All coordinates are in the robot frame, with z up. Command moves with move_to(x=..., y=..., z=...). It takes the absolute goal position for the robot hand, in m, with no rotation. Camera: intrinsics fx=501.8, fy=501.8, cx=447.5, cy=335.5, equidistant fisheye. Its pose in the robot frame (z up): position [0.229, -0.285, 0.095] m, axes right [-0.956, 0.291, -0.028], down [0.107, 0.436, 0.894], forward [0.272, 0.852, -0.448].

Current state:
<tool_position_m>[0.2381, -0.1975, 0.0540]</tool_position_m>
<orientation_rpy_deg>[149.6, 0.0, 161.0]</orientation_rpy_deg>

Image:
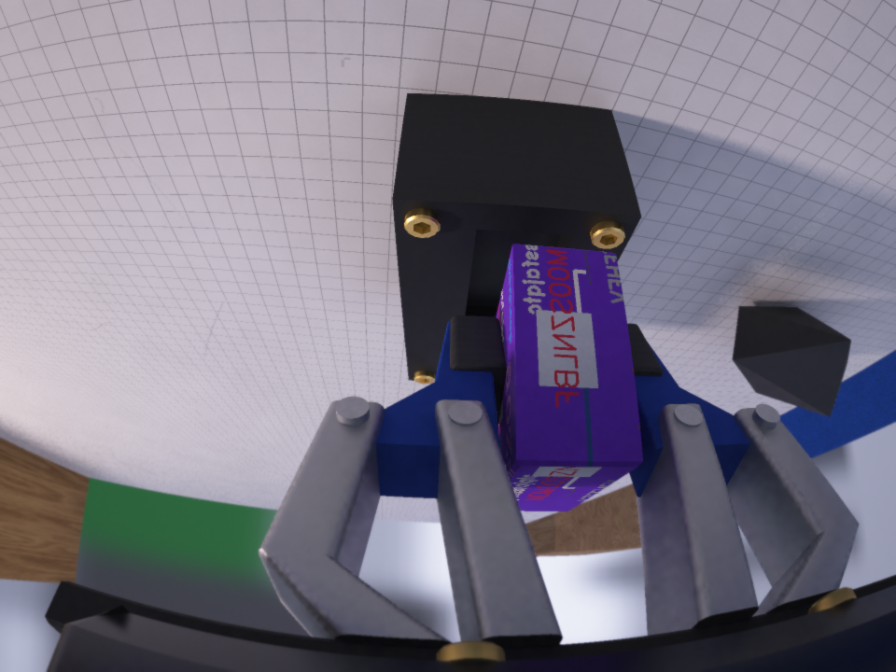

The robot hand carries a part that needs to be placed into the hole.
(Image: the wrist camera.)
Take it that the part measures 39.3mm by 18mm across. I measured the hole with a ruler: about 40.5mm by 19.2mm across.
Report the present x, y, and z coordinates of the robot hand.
[0.2381, -0.1975, 0.0540]
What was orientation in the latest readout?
[149.6, 0.0, 161.0]
